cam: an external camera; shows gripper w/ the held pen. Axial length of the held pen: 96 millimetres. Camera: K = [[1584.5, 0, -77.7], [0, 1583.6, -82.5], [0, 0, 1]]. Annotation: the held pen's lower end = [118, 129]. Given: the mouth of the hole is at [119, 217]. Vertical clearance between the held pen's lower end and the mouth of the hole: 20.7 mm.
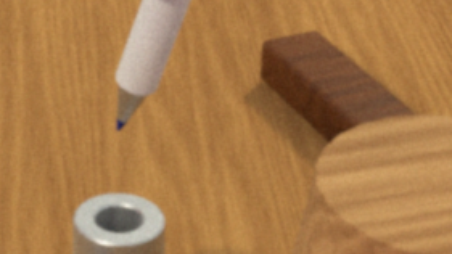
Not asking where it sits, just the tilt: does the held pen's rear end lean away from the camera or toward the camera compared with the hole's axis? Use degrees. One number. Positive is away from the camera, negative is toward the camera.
-10
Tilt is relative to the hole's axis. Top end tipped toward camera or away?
toward
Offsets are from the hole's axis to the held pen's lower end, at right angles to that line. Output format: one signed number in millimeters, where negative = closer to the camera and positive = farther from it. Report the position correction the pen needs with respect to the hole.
-1.1
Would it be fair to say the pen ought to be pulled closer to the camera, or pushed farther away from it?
pulled
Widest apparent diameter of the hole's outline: 48 px
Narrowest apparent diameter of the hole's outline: 27 px
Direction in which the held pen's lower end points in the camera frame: [-0.20, 0.80, 0.57]
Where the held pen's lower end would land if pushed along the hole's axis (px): [117, 214]
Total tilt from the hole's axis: 18°
